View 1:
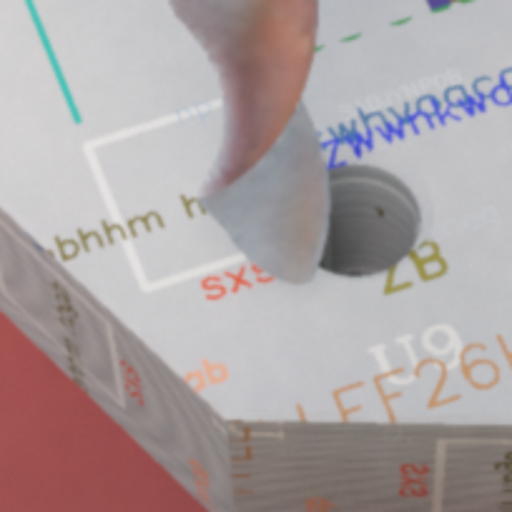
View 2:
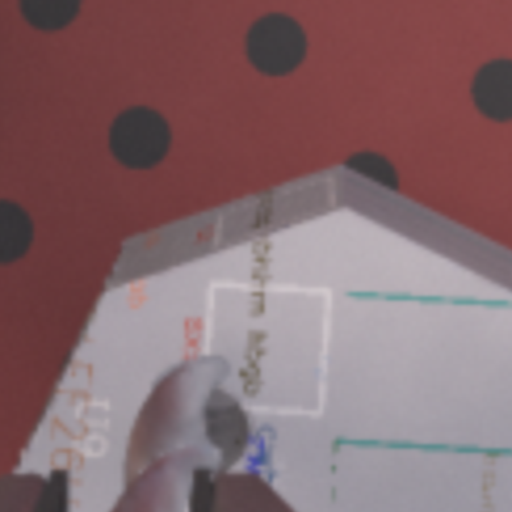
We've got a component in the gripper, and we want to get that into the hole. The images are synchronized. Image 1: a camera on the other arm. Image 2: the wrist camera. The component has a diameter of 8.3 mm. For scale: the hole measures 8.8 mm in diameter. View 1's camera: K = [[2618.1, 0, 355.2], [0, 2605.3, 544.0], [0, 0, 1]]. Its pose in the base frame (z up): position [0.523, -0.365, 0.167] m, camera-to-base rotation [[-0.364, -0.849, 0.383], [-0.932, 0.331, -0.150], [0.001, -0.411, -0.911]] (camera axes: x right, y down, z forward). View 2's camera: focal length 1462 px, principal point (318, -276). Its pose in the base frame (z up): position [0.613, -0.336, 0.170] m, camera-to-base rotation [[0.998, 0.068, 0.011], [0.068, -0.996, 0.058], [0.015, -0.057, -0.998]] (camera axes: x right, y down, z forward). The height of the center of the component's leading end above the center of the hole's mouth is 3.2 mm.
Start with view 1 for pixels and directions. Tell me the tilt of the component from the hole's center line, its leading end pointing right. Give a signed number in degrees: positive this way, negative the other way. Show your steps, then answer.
Leading end at (268, 240)
20 mm back along its center line: (250, 66)
If it were straight, that would be at (257, 60)
The difference has a component of 7.4 px left
At about 17.46 px/mm, that's 7.4 / 17.46 = 0.4 mm
Its tail end leans asin(0.4 / 20) = 1° that way, so its leading end points right
So: 1
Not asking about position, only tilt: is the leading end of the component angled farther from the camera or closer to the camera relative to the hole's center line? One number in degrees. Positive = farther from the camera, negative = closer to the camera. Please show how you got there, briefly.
Leading end at (268, 240)
20 mm back along its center line: (250, 66)
If it were straight, that would be at (257, 60)
The difference has a component of 5.1 px closer to the camera
At about 14.5 px/mm, that's 5.1 / 14.5 = 0.4 mm
Its tail end leans asin(0.4 / 20) = 1° that way, so its leading end points farther from the camera
So: 1
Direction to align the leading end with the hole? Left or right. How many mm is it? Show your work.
Leading end at (268, 240), hole at (355, 213)
Gap along the axis ≈ 3.2 mm
Pushed straight in, it lands at (269, 265)
Its miss has a component of 87.2 px left
Scale that way ≈ 15.22 px/mm
Offset = 87.2 / 15.22 = 5.7 mm
So: Right, 5.7 mm
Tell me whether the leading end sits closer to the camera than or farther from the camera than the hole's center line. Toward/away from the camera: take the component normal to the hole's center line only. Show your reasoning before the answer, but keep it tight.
View 1: leading end at (268, 240), hole at (355, 213)
View 2: leading end at (190, 378), hole at (205, 435)
Let g be the gap along the axis, d the offset away from view 1's camera, and s the offset to the right in view 1
s ≈ -5.7 mm
In view 1 it looks -1.8 mm out along the axis: 0.52 g + 0.85 d + 0.03 s = -1.8
In view 2 it looks -2.3 mm across the axis (right is positive): 0.97 d - 0.26 s = -2.3
Solving: g = 3.2 mm, d = -3.9 mm
So: Closer
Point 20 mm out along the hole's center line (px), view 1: (355, 35)
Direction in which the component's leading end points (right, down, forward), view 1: [0.02, 0.39, 0.92]
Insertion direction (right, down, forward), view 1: [0.00, 0.41, 0.91]
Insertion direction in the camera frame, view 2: [-0.01, 0.06, 1.00]
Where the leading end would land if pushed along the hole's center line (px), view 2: (193, 365)
